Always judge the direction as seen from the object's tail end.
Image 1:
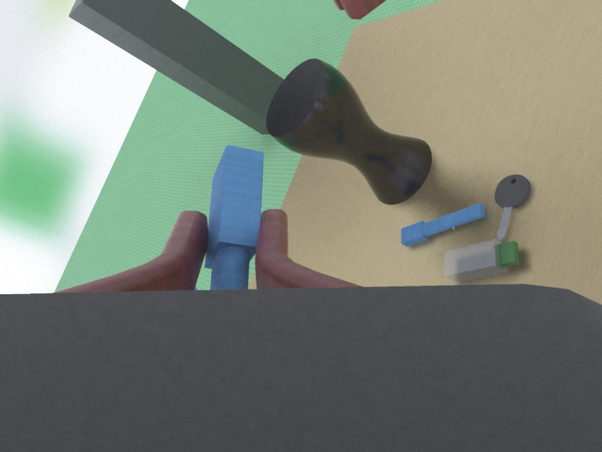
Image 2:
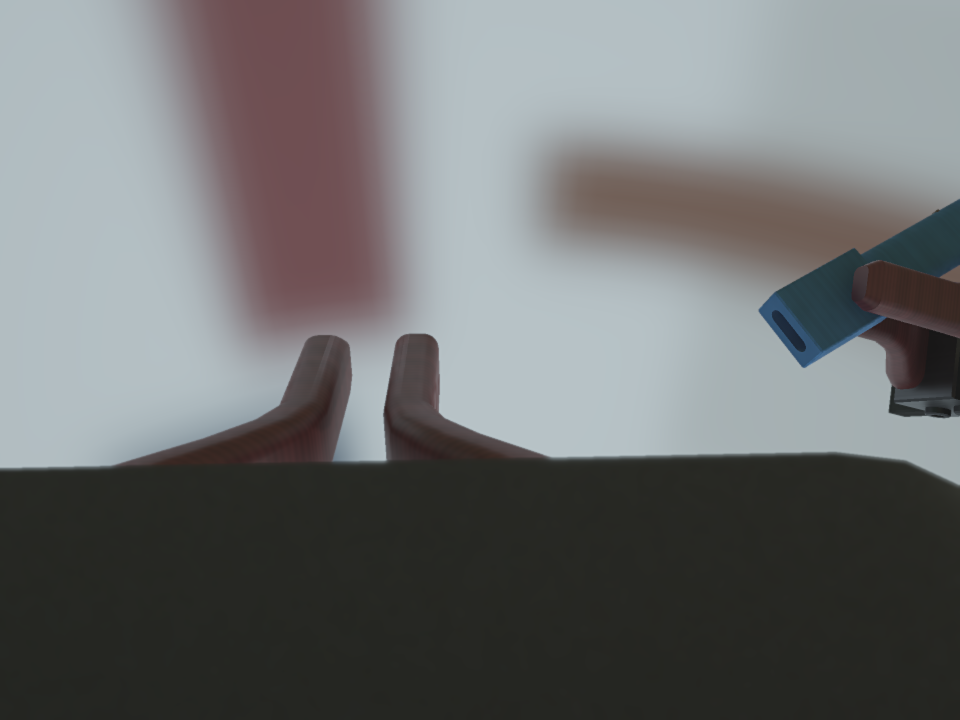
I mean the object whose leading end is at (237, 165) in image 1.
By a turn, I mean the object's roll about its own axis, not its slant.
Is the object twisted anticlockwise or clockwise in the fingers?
clockwise

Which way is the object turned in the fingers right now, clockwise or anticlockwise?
clockwise
